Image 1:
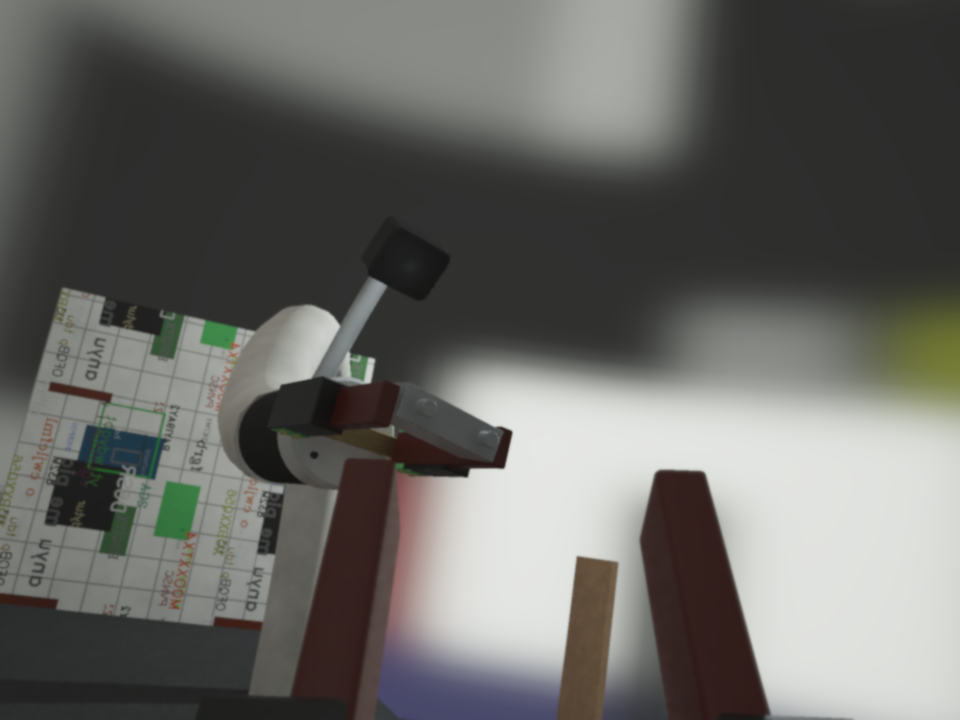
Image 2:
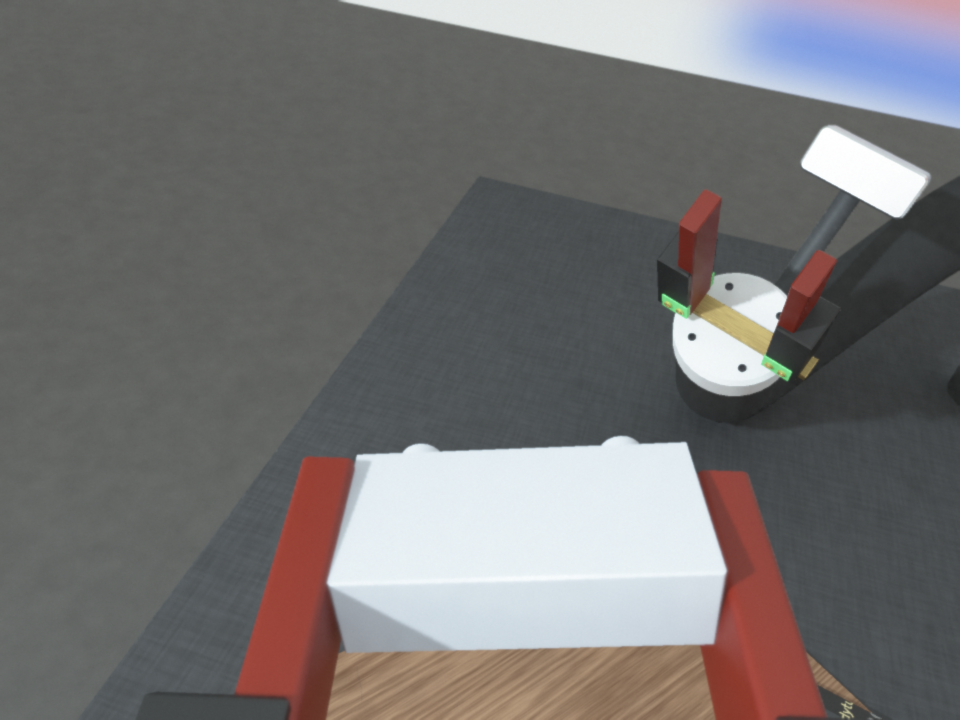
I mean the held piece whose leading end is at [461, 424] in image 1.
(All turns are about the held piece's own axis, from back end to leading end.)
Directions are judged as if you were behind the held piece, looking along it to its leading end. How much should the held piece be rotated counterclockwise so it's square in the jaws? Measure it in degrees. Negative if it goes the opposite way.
-5
